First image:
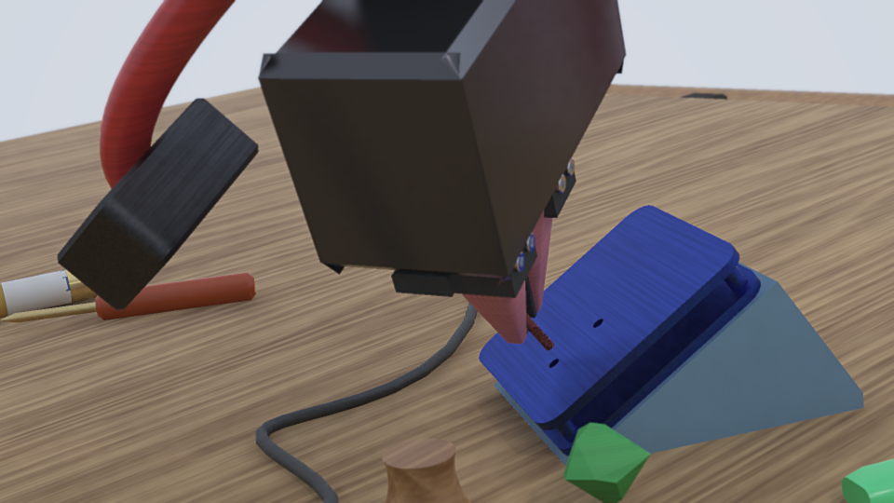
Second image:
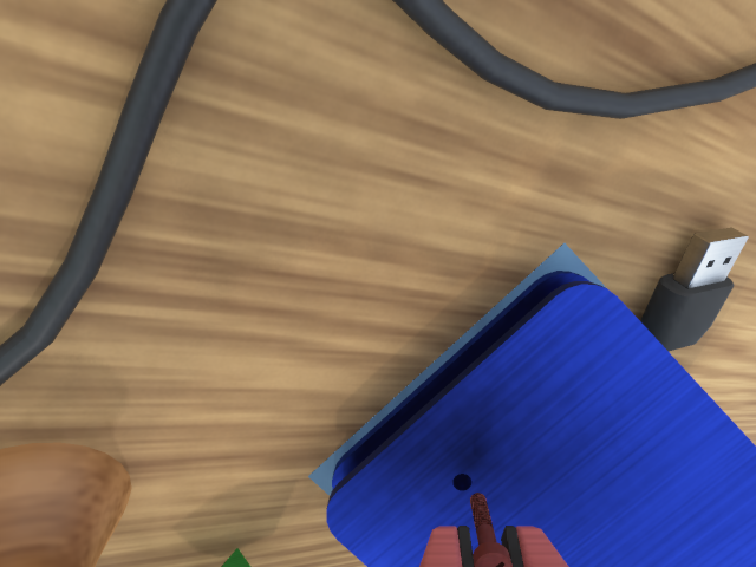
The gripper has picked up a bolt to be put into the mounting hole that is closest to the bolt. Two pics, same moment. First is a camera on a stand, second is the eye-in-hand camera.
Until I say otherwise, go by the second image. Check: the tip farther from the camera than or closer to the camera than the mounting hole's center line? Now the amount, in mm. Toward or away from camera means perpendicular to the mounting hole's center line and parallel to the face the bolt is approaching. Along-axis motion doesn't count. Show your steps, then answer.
The second image: tip at [477, 499], mounting hole at [462, 482]
The first image: tip at [550, 347], mounting hole at [553, 363]
Let g be the gap along the axis, d the offset away from the second image's camera, and s the offset to the right in the second image
s ≈ 2.0 mm
In the second image it looks 3.4 mm out along the axis: 0.55 g + 0.83 d - 0.01 s = 3.4
In the first image it looks 4.0 mm out along the axis: 0.9 g - 0.2 d + 0.38 s = 4.0
Solving: g = 3.9 mm, d = 1.5 mm
=> Farther, 1.5 mm
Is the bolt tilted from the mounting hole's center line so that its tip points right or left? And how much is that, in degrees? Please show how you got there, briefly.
Tip at [477, 499]
10 mm back along its center line: [486, 537]
If it were straight, that would be at [488, 537]
The difference has a component of 1.9 px left
At about 6.19 px/mm, that's 1.9 / 6.19 = 0.3 mm
Its tail end leans asin(0.3 / 10) = 2° that way, so its tip points right
=> Right, 2°
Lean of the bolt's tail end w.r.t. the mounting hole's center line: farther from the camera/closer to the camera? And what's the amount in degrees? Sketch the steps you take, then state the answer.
If it were straight, the bolt would be seen about 35° from end-on
It's seen about 35° from end-on
Its tail end leans 35 - 35 = 0°
=> 0°
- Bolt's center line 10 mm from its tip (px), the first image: [528, 323]
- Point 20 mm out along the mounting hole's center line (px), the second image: [480, 559]
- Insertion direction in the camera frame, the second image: [0.02, -0.20, 0.98]
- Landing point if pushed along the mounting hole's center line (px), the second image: [474, 486]
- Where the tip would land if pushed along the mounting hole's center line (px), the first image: [558, 356]
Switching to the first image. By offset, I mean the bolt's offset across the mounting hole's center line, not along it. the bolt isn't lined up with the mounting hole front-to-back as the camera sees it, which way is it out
back, away from the camera
